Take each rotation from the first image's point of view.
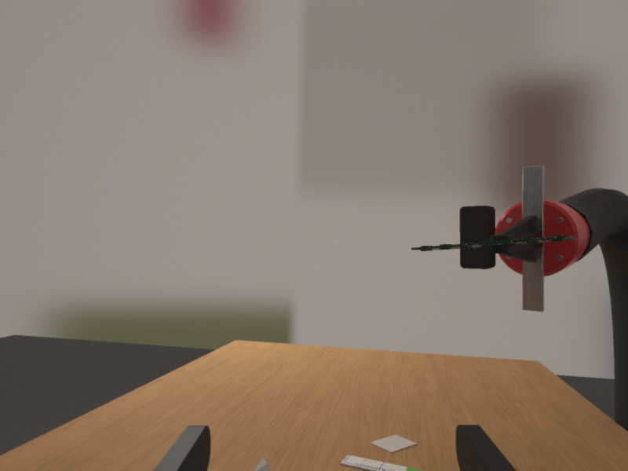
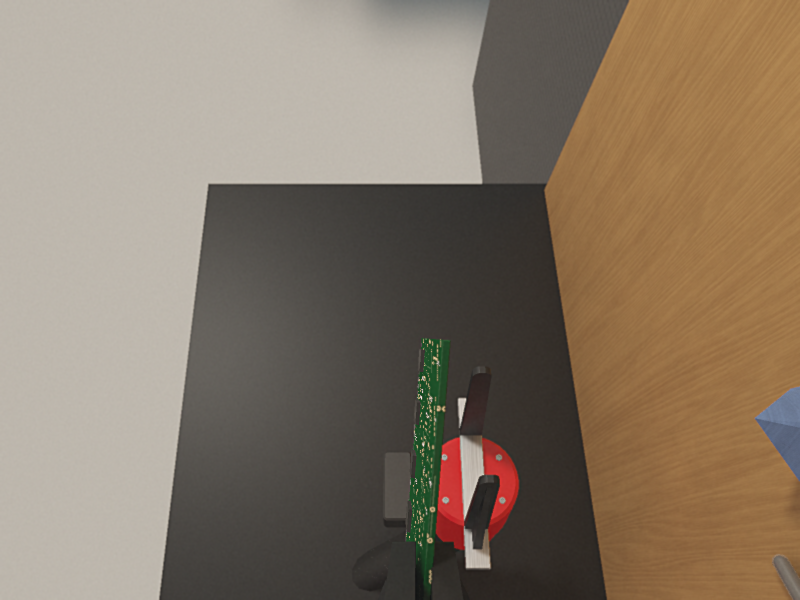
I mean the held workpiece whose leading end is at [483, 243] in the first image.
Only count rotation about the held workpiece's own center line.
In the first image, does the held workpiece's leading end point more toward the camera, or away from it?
Toward
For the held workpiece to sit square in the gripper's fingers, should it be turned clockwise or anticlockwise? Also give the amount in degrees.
6° clockwise
